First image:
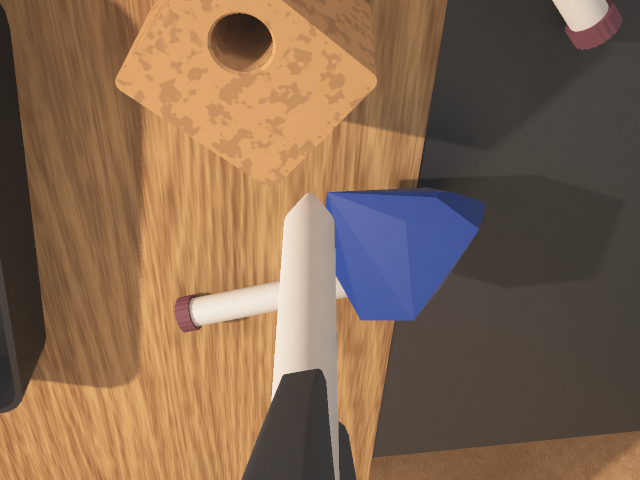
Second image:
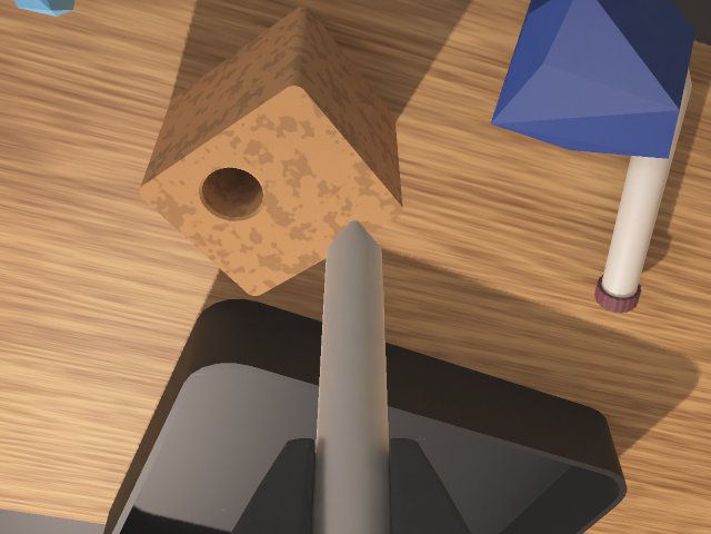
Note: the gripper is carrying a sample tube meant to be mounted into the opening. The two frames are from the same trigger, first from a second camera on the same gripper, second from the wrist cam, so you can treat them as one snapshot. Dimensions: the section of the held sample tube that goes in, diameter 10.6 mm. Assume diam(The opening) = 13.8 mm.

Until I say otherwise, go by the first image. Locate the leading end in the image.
[310, 197]
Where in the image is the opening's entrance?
[241, 44]
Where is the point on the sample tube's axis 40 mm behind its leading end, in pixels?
[306, 333]
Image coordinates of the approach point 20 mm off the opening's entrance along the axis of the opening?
[231, 89]
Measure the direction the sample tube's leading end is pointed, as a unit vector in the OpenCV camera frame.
[0.00, -0.64, 0.77]
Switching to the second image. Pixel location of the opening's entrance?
[232, 194]
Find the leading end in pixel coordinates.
[354, 225]
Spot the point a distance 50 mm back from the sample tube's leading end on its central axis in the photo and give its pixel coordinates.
[352, 427]
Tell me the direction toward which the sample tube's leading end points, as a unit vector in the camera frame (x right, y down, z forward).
[0.00, -0.64, 0.77]
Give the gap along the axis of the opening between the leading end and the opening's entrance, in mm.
23.1 mm
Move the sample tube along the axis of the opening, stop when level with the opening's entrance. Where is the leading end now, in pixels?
[354, 161]
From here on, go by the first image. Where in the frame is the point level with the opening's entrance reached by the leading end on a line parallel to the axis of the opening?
[313, 139]
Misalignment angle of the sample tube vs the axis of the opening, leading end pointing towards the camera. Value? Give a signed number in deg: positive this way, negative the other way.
-1
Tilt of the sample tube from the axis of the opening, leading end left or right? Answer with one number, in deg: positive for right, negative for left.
-1
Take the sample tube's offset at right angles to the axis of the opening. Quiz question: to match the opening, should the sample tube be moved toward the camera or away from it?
Toward it
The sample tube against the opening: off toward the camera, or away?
away
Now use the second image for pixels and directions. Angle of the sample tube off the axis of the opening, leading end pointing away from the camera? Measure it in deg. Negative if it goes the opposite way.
1
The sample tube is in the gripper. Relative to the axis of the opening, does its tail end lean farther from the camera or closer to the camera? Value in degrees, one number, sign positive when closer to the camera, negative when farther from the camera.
1
